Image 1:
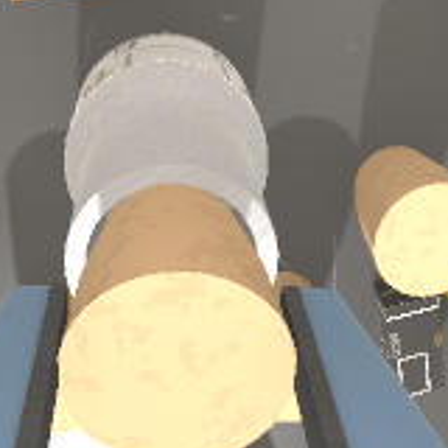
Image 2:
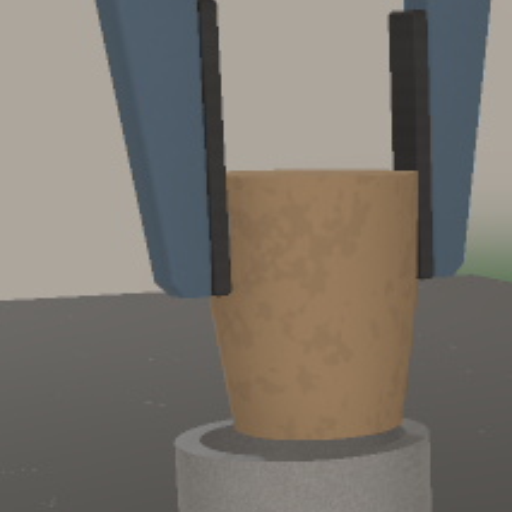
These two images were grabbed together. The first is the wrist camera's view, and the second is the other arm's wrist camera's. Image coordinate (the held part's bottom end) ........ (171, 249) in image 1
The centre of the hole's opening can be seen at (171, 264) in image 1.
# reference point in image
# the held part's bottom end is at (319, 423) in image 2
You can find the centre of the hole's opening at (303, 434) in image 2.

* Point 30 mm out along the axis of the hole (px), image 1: (176, 371)
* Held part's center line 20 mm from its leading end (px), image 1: (174, 315)
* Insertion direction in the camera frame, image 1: [0.04, -0.36, 0.93]
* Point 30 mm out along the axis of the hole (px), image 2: (294, 220)
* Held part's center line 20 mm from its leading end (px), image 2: (313, 279)
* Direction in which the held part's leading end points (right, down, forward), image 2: [0.00, 0.98, 0.20]
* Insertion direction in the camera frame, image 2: [0.00, 0.98, 0.20]
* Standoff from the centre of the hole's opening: 0.22 cm
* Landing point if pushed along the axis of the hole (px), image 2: (319, 438)
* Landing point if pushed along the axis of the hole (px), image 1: (170, 243)
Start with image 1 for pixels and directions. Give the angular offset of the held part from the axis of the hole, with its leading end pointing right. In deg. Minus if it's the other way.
0
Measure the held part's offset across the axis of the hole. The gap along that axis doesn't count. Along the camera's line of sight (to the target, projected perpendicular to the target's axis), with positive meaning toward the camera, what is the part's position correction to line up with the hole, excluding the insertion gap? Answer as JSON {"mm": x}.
{"mm": -3.9}
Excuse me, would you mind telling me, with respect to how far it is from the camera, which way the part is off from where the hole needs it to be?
Too near the camera
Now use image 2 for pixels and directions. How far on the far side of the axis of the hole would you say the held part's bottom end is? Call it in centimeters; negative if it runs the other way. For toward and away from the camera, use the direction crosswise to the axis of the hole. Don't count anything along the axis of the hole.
-0.32
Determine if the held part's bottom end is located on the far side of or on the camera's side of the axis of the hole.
Camera's side
